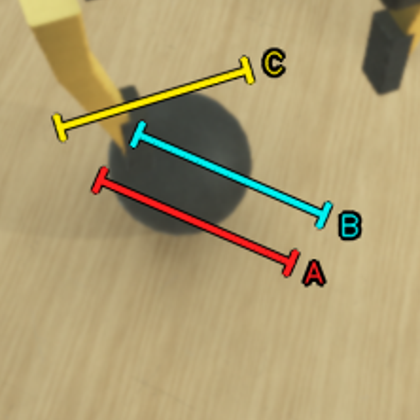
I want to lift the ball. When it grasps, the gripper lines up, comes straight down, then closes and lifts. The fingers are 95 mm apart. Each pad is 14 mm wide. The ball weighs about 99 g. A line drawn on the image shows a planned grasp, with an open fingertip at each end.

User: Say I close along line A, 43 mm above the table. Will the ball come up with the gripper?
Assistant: No.
